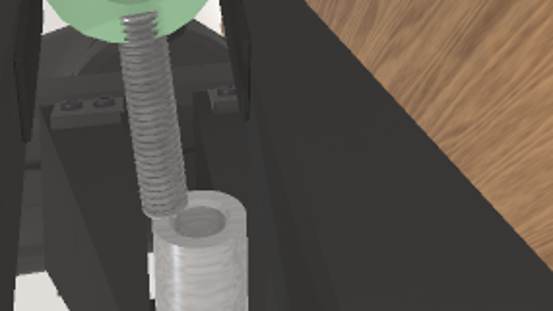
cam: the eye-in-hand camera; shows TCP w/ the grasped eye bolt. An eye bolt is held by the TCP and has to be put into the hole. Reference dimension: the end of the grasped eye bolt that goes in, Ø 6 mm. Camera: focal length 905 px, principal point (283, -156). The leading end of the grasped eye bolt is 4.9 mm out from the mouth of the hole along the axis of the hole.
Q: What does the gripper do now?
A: Tilt the eye bolt's rear end 5° right, pivoting on its tip. Move the eye bolt 4.3 mm right and 4.1 mm farther from the camera. Then slide it straight in.
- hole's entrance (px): (199, 217)
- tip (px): (165, 205)
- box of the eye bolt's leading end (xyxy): [142, 191, 188, 220]
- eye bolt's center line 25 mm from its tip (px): (140, 22)
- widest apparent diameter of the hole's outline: 53 px
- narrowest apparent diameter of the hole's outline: 32 px
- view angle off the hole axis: 55°
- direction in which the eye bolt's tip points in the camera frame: [0.09, 0.97, 0.24]
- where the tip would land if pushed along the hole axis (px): (167, 240)
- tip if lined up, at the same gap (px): (198, 184)
